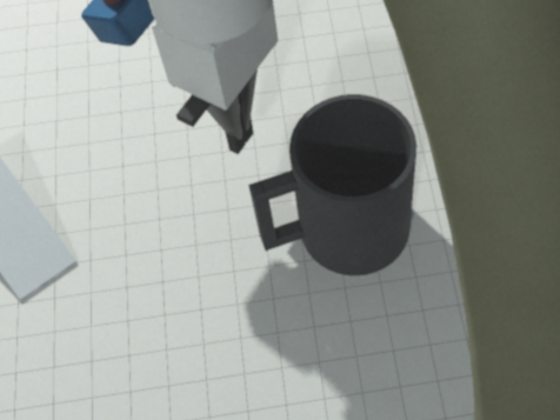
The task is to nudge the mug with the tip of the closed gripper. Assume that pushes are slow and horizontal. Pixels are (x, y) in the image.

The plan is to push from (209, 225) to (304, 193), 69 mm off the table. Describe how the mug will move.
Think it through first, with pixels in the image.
In the image, it goes mostly right.
The center of mass is at (345, 196). Projected to the push's height, it's at (344, 178).
The push's line passes through the center of mass.
Pushing right, through the center of mass, slides it with almost no turn.
Answer: It slides along with almost no turn.
